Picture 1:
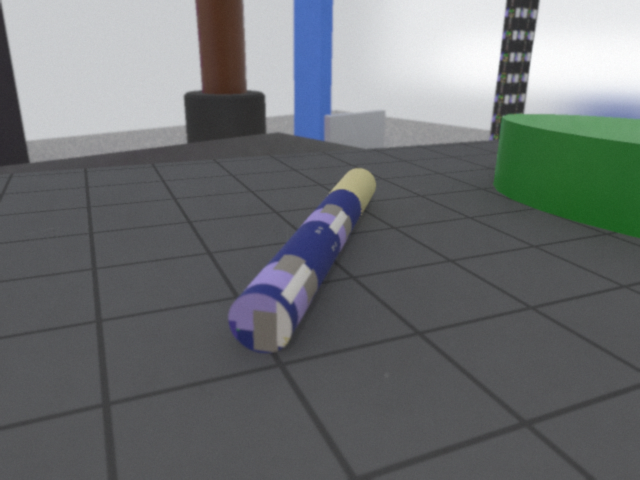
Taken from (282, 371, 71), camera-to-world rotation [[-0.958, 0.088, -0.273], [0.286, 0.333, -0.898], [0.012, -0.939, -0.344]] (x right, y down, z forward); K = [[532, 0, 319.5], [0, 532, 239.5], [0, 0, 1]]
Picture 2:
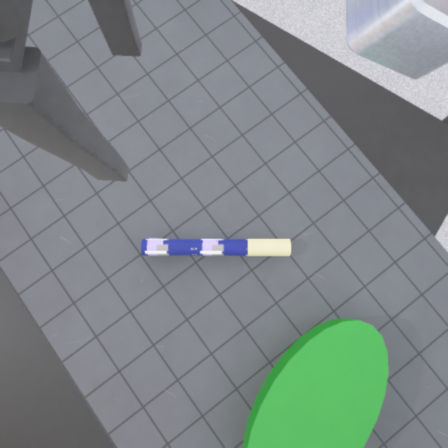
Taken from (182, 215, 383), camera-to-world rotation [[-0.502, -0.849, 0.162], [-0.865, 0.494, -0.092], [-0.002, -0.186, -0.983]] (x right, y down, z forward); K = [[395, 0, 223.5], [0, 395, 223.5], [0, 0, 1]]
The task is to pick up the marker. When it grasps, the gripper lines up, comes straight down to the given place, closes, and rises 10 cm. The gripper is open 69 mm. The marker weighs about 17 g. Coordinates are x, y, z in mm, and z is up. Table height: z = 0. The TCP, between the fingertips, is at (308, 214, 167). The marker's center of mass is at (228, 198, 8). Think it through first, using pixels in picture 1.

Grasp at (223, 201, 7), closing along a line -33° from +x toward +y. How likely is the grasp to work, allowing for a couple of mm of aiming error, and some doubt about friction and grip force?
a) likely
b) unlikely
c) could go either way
Open fingertips: (253, 225) and (441, 245)
Their height above the table: 7 mm
Way in: clear.
The fingers overlap it by 9 mm from their tips.
Width at the pads: 15 mm
Once gripped, the pads press on it head-on.
Weight: about 17 g
Center of mass: (326, 230), 0 mm horizontally from the middle of where it's gripped
The pads can hold that.
Answer: a
